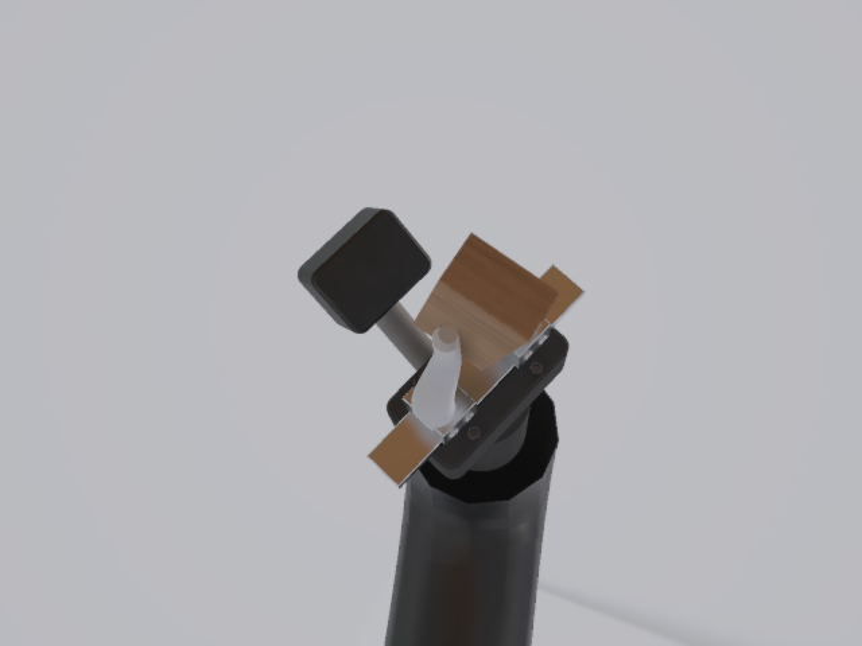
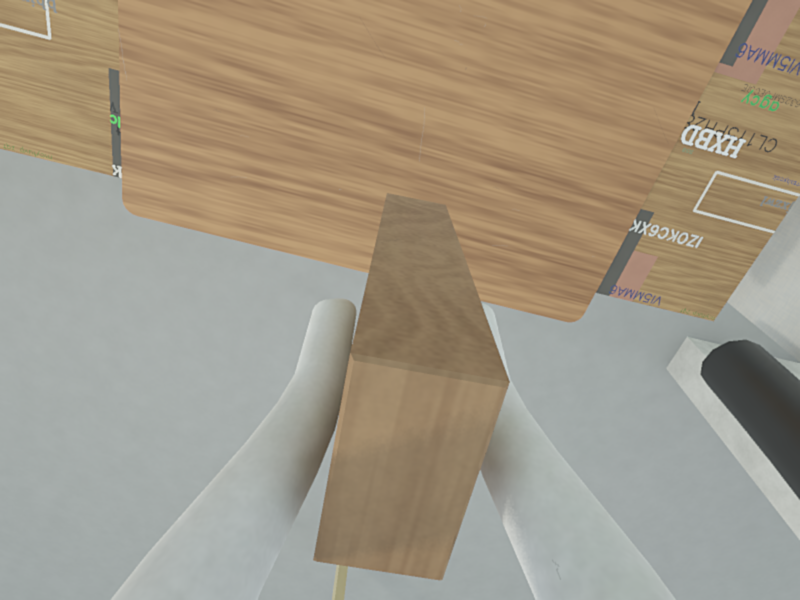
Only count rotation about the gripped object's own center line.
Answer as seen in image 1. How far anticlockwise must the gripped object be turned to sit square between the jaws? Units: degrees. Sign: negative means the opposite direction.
-10.3

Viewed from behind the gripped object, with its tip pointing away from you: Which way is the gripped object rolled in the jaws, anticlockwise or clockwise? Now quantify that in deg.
Clockwise, 10.3°

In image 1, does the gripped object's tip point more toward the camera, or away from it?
Toward
